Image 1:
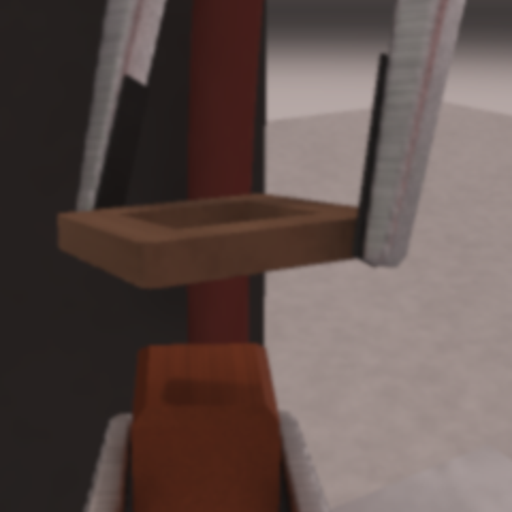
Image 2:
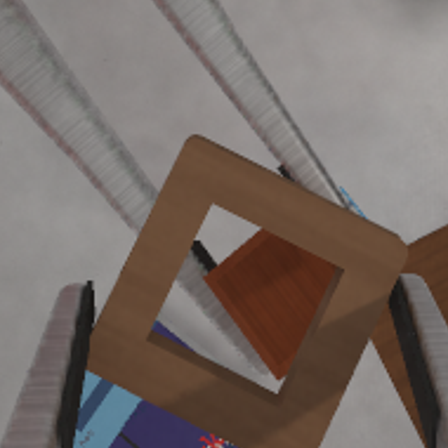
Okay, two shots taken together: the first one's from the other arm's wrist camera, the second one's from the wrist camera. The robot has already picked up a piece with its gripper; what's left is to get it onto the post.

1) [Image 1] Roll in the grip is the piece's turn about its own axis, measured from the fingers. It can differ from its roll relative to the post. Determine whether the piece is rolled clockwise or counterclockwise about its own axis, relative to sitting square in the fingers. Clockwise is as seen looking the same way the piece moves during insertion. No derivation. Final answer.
clockwise
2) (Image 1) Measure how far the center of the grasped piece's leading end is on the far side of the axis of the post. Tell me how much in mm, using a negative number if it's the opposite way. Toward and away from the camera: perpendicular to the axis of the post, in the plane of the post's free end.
-3.6
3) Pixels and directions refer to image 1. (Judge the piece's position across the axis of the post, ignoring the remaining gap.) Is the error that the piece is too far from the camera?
No
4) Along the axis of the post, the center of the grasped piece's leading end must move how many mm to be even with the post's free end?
21.8 mm
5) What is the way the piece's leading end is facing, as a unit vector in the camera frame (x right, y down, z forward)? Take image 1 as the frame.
[0.05, 1.00, 0.03]
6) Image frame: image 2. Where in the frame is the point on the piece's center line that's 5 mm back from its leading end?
[245, 304]
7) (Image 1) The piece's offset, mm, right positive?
2.0 mm
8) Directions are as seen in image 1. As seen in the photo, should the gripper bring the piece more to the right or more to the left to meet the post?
It should bring it more to the left.
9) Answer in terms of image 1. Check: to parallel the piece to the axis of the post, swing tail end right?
yes
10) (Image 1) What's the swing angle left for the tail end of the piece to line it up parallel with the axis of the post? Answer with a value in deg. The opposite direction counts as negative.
-2.7
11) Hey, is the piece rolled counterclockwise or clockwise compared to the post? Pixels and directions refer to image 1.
counterclockwise
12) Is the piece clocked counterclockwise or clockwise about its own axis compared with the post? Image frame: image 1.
counterclockwise
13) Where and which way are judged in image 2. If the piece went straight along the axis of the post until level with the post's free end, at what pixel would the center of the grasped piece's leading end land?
[263, 280]
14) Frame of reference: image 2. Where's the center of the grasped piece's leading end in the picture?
[244, 294]
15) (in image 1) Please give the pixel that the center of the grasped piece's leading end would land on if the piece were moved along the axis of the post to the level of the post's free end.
[217, 385]
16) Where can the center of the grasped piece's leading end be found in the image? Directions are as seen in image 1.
[217, 250]
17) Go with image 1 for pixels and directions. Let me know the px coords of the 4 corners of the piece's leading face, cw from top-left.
[56, 249], [265, 224], [403, 252], [144, 290]
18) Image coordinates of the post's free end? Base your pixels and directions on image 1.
[204, 372]
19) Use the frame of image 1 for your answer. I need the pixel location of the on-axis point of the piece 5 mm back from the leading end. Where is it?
[215, 216]
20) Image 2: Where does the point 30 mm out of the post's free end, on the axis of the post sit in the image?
[261, 313]
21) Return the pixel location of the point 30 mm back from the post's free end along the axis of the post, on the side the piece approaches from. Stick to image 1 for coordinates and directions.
[203, 188]
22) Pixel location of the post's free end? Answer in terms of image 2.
[285, 290]
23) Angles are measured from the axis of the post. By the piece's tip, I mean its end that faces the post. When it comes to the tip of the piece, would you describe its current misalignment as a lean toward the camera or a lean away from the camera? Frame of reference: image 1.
Toward
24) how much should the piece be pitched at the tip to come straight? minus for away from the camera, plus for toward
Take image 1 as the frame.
-13.8°
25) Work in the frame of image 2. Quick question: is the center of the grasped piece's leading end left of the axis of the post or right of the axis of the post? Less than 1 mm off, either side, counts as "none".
left
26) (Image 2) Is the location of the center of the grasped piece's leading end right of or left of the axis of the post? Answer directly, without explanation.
left
